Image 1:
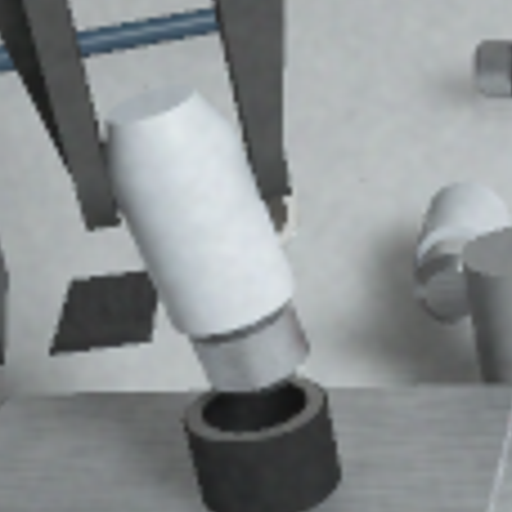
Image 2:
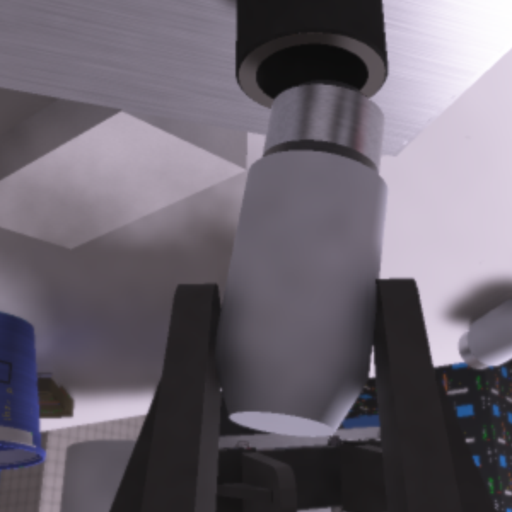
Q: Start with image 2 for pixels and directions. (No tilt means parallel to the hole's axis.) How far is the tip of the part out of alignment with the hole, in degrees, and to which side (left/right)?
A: 9 degrees, right

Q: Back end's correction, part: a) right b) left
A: a

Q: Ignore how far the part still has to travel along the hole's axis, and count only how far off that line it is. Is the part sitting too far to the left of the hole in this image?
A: No
